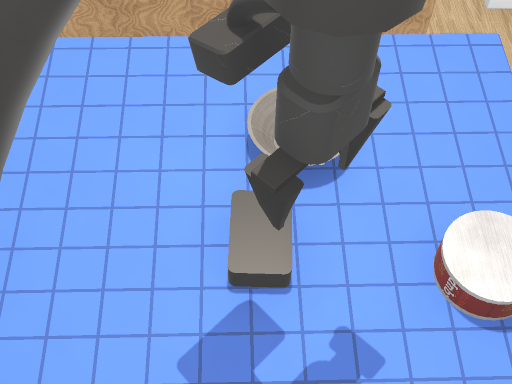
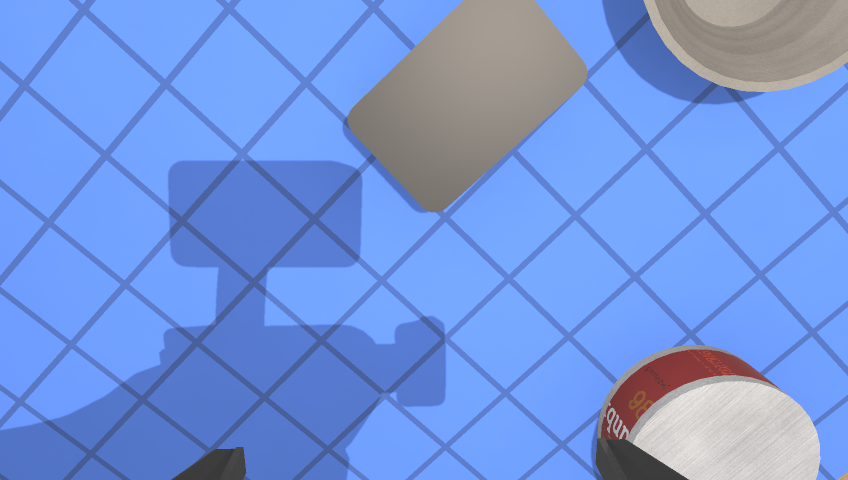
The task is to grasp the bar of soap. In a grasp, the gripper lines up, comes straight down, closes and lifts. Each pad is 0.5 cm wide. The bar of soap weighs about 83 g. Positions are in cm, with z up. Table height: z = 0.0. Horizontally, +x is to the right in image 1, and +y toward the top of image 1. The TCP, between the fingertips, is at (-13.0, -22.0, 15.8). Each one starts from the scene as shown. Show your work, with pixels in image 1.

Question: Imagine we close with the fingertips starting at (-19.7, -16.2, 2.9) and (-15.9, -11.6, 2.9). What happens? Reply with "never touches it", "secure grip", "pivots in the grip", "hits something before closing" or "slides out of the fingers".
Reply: Open fingertips: (216, 223) and (261, 180)
Their height above the table: 2.9 cm
Way in: clear.
Between the pads: nothing. They close 0.5 cm short of it.
Answer: never touches it

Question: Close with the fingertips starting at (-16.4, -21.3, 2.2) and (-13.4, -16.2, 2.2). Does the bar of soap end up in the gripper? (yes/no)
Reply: Open fingertips: (255, 282) and (290, 229)
Their height above the table: 2.2 cm
Way in: a finger hits the bar of soap at (289, 225).
Answer: no
